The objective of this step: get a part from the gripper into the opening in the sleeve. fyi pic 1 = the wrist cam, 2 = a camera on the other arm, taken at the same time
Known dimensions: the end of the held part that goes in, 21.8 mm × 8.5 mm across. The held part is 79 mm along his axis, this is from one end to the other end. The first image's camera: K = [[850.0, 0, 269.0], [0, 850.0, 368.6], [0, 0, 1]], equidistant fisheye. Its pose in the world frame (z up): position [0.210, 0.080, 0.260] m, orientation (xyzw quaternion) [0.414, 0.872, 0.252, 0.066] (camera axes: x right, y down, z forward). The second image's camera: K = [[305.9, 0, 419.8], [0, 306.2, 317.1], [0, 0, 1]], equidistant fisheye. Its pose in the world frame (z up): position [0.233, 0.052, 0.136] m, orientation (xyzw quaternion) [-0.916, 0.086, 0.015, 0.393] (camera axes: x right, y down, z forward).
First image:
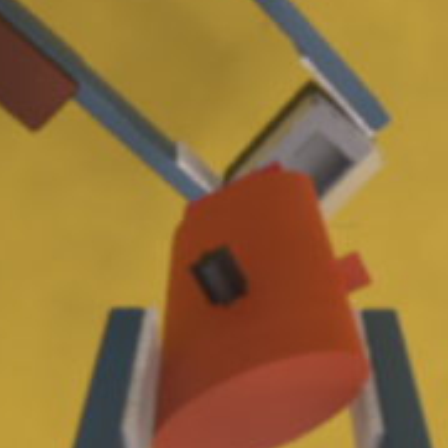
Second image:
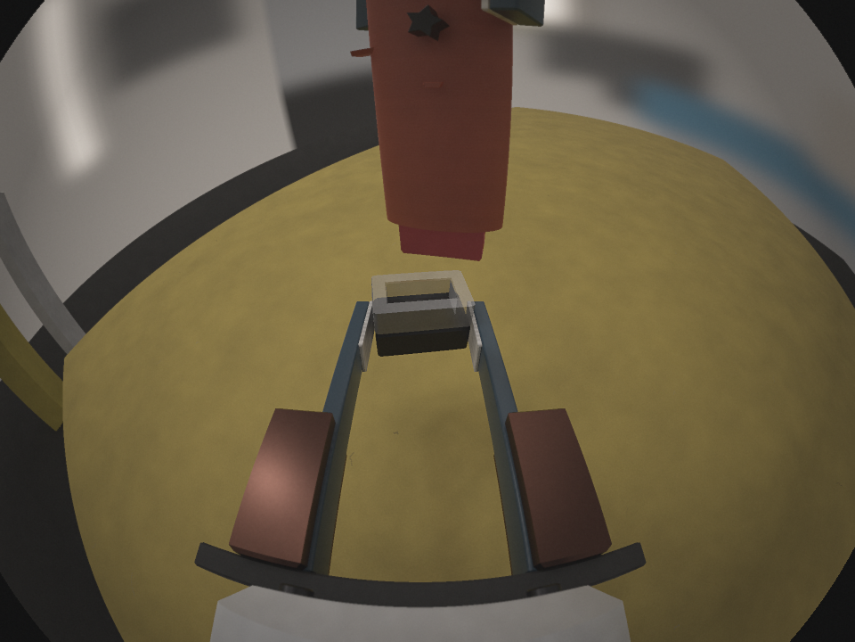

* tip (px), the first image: (240, 198)
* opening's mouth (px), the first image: (300, 184)
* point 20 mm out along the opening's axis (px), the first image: (305, 218)
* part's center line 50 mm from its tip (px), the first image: (249, 308)
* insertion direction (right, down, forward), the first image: [-0.01, -0.57, 0.82]
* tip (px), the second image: (443, 249)
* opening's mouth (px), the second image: (420, 289)
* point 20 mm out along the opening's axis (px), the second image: (422, 241)
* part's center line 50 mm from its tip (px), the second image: (439, 57)
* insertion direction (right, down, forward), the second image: [-0.02, 0.73, 0.68]
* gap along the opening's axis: 26 mm
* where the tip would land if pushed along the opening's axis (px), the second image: (437, 318)
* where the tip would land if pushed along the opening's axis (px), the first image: (241, 154)
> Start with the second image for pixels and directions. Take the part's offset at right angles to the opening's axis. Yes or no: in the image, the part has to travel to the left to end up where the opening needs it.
Yes
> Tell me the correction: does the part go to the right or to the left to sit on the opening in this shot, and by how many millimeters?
To the left, 6 millimeters
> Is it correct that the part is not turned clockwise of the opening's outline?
No
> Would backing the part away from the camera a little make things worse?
No
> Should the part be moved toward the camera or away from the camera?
away from the camera
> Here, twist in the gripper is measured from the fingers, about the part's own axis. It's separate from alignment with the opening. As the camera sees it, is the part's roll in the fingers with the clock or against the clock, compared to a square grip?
against the clock
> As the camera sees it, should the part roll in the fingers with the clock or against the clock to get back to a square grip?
with the clock
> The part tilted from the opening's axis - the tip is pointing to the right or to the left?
right
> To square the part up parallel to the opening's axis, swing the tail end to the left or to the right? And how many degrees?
right, 4 degrees
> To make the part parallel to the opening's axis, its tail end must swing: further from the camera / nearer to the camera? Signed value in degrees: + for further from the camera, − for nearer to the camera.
1
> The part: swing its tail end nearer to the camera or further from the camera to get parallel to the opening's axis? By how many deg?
further, 1 degree
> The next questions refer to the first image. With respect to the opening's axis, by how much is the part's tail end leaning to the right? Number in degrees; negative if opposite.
3
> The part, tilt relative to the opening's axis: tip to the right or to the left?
left
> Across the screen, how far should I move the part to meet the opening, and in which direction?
14 mm to the right
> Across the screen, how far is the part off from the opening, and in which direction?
14 mm to the left
